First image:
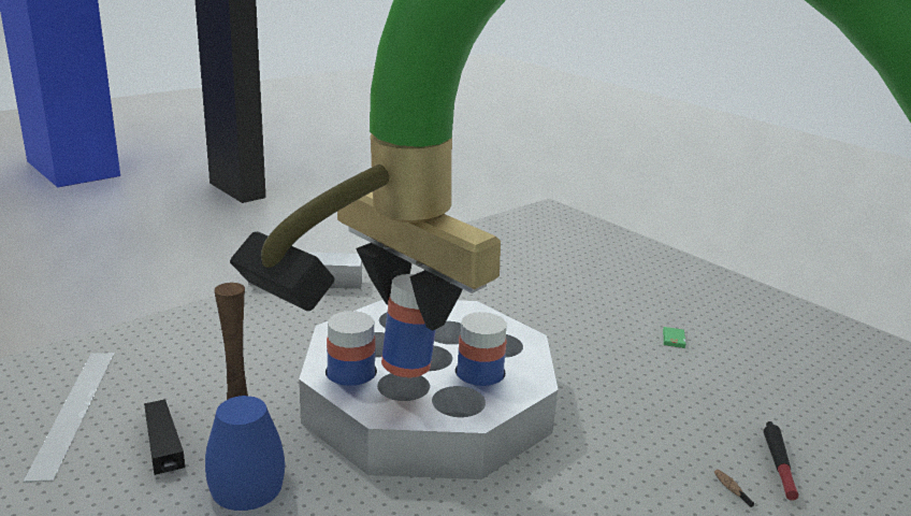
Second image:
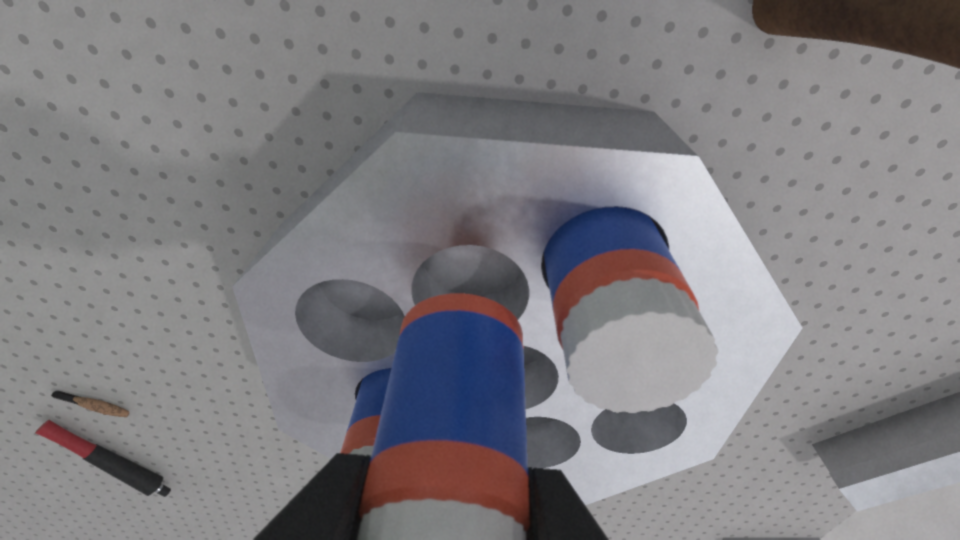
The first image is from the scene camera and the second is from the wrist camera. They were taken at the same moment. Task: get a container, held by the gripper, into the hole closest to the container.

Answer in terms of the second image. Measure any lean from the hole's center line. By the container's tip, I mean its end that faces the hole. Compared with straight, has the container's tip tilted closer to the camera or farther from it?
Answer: Closer to the camera.

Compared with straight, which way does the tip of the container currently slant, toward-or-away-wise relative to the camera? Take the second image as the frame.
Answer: Toward the camera

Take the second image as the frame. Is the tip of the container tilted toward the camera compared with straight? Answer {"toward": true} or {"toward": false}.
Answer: {"toward": true}

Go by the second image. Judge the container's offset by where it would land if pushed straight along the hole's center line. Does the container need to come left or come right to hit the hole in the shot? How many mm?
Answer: Right, 1.6 mm

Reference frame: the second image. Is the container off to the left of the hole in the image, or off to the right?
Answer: It's off to the left.
